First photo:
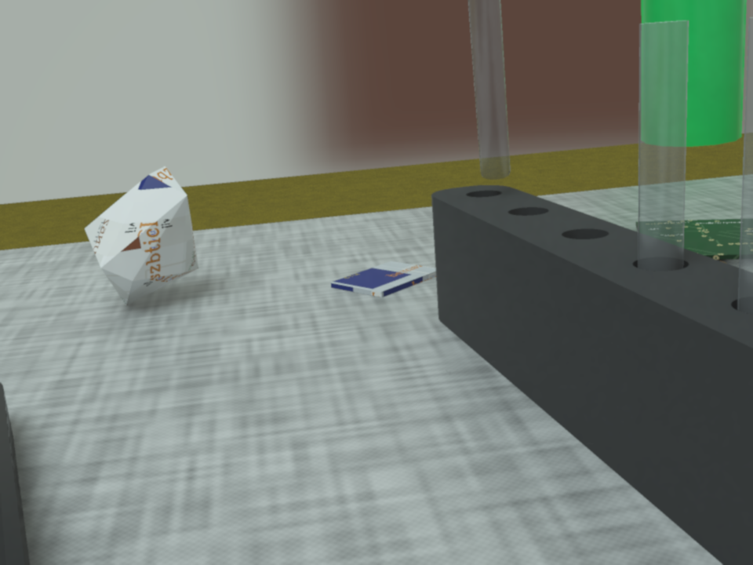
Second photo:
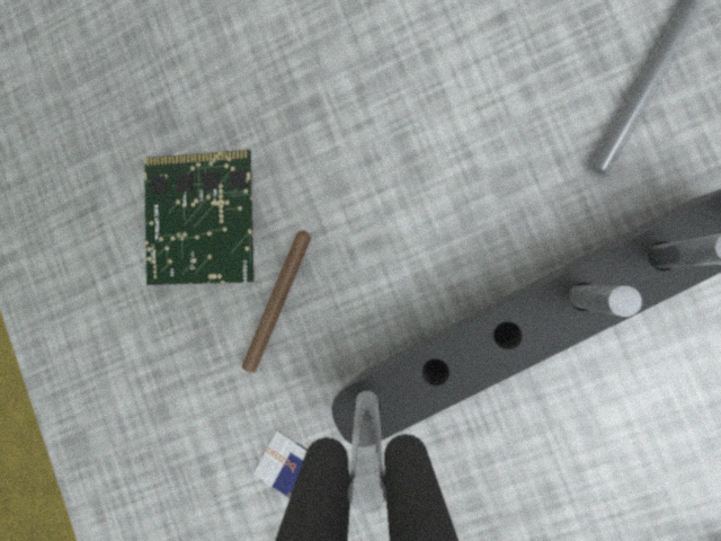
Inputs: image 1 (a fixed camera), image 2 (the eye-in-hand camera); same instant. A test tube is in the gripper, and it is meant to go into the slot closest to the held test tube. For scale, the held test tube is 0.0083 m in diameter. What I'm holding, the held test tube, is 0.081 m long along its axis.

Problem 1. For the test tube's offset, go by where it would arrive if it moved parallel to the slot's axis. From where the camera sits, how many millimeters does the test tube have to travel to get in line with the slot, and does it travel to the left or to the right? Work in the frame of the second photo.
1.0 mm, to the left

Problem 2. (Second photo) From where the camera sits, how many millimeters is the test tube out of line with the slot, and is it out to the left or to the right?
1.0 mm, to the right

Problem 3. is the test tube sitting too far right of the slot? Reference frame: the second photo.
yes

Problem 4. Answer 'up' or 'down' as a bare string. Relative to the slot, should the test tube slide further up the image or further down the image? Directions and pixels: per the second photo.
down

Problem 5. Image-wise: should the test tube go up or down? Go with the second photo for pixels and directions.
Down

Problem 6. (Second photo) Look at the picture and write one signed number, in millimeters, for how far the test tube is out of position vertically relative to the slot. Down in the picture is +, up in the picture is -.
-3.6 mm

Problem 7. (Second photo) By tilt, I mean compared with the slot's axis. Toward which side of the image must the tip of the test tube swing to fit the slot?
Right
